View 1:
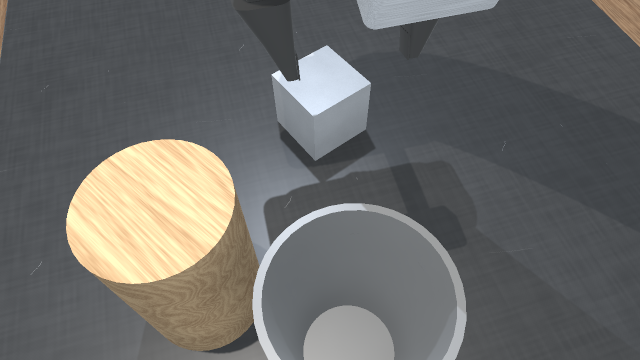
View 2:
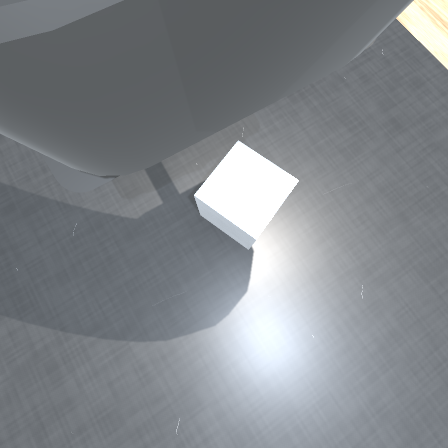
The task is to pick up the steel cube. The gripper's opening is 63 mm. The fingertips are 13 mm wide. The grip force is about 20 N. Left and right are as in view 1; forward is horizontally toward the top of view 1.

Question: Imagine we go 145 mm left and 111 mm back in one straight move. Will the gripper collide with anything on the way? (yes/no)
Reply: yes
